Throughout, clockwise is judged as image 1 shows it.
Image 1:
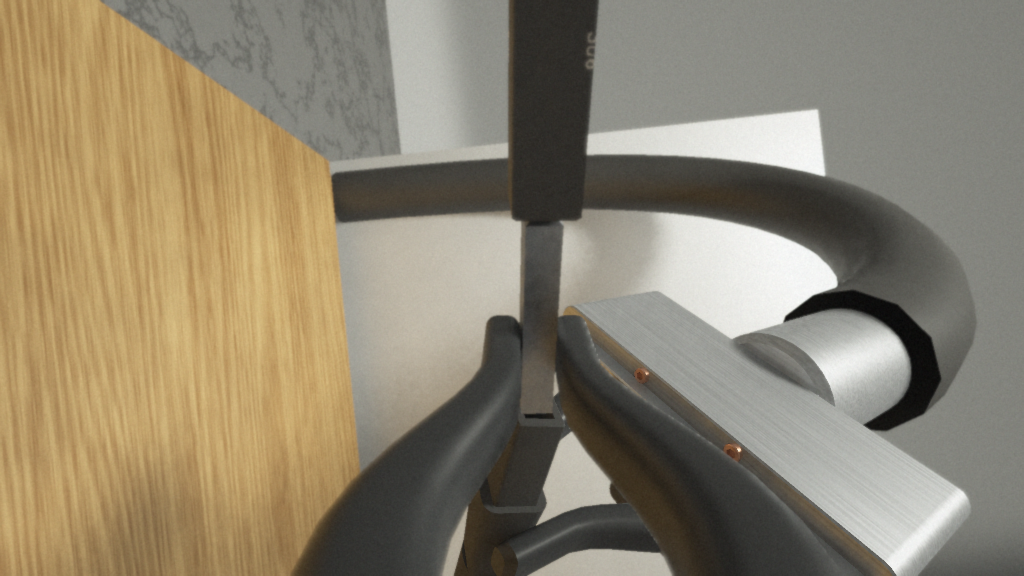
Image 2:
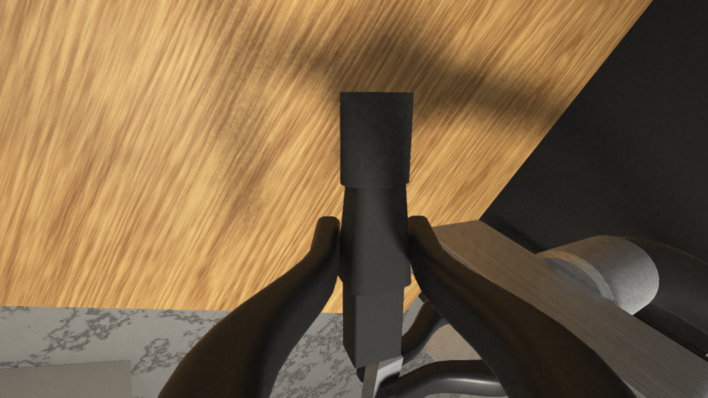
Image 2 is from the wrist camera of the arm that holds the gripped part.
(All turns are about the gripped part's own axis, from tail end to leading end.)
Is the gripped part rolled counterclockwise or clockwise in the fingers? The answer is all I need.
Clockwise
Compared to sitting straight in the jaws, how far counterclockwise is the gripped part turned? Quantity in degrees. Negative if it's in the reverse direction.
-21
